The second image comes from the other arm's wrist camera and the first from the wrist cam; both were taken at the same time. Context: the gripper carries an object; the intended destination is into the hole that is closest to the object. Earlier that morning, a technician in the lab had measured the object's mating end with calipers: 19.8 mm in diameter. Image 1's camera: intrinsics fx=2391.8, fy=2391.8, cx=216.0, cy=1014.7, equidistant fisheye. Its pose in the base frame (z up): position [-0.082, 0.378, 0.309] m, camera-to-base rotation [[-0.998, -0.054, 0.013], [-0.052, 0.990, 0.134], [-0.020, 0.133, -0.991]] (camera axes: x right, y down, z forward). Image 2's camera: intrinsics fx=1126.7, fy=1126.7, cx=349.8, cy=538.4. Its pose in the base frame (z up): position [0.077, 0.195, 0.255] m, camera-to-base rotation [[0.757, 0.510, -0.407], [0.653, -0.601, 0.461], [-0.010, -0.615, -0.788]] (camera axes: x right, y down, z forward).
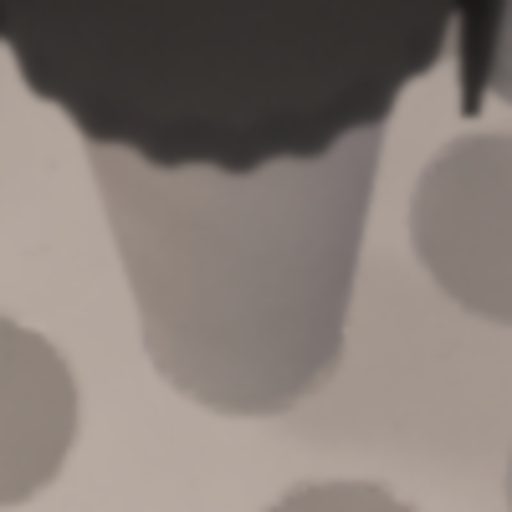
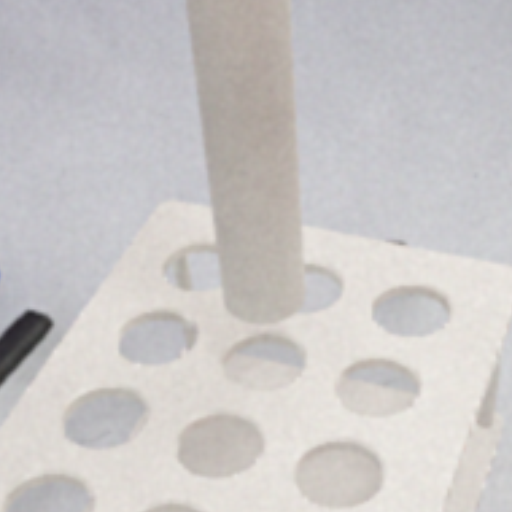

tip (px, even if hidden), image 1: (243, 305)
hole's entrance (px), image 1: (246, 312)
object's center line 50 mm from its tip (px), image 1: (238, 200)
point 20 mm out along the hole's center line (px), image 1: (245, 280)
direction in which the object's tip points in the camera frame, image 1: [0.02, -0.13, 0.99]
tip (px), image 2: (264, 299)
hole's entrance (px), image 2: (263, 359)
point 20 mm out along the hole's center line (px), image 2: (257, 297)
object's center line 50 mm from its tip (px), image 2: (247, 108)
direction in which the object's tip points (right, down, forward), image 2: [0.01, 0.62, 0.79]
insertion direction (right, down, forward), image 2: [0.01, 0.62, 0.79]
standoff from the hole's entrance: 18 mm
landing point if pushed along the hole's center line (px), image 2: (269, 355)
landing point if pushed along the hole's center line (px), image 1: (245, 332)

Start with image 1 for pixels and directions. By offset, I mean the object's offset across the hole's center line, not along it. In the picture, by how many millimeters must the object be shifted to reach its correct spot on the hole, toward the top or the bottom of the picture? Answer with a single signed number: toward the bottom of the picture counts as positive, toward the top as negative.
-2 mm

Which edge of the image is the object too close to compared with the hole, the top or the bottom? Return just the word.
bottom

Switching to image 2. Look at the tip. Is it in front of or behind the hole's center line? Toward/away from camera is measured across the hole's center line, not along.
behind

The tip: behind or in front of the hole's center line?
behind
